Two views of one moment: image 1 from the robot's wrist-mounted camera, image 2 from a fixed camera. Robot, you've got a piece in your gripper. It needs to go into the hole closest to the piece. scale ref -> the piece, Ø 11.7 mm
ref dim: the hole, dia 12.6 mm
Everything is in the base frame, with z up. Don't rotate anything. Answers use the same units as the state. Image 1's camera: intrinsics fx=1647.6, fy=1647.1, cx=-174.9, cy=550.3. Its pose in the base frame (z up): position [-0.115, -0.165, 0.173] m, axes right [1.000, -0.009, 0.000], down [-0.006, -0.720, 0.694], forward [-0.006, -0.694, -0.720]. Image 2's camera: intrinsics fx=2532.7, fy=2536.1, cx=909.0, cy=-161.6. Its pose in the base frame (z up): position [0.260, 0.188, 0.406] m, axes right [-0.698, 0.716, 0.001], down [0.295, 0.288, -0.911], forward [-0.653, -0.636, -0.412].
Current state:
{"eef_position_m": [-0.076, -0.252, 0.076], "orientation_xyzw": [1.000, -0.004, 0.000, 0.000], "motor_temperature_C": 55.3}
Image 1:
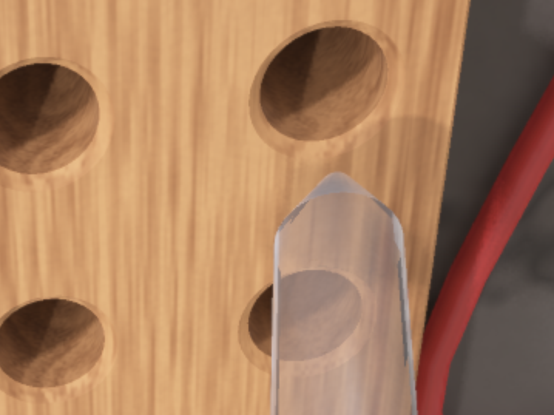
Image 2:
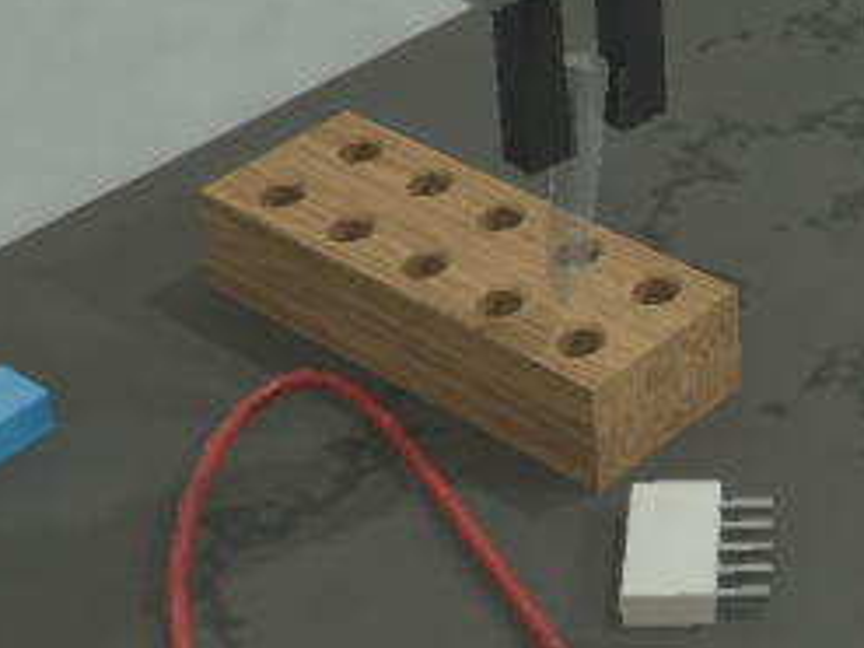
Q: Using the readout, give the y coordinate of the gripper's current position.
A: -0.252
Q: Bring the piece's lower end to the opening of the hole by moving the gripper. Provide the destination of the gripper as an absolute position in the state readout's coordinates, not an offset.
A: [-0.076, -0.247, 0.067]
